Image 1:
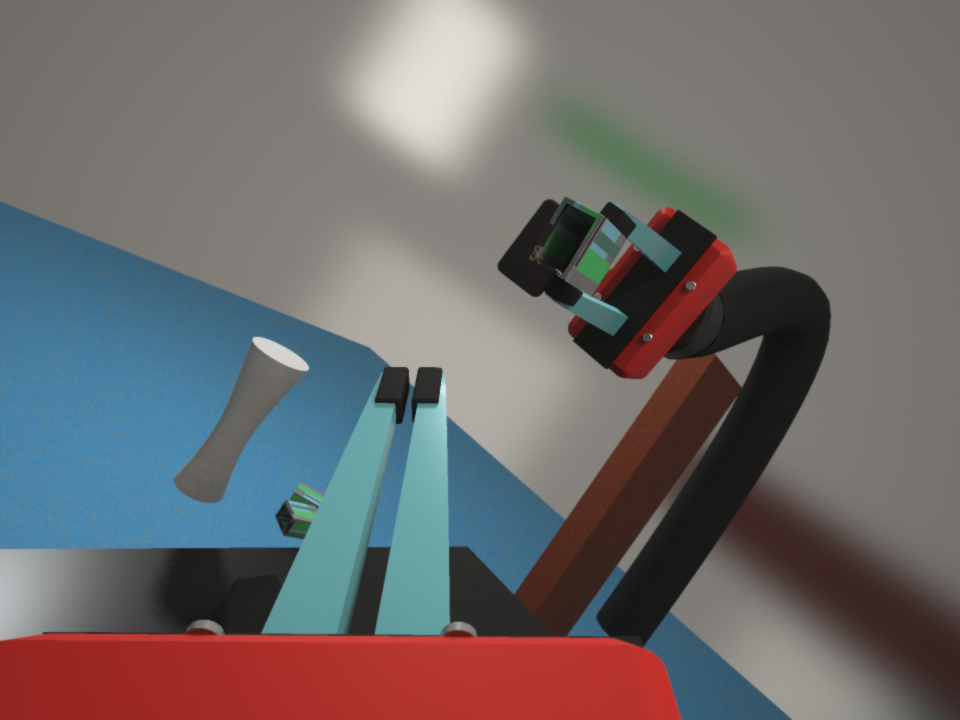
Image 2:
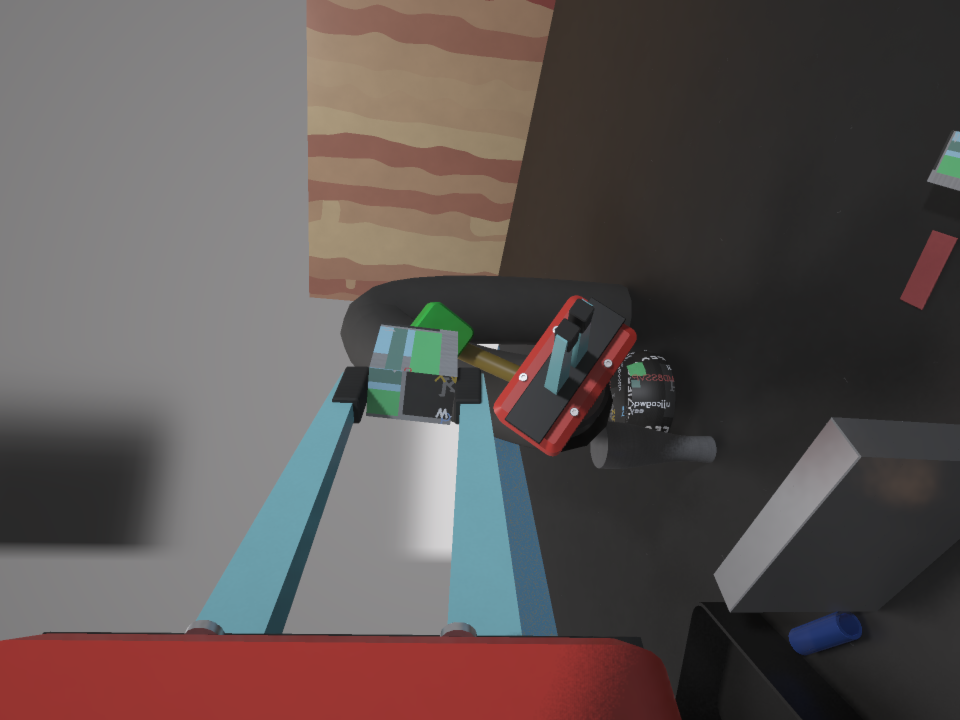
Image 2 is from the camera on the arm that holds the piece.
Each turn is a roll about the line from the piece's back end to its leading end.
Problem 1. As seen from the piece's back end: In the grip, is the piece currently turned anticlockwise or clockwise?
clockwise

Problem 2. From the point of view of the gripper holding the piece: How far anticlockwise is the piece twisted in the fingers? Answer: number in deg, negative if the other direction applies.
-8
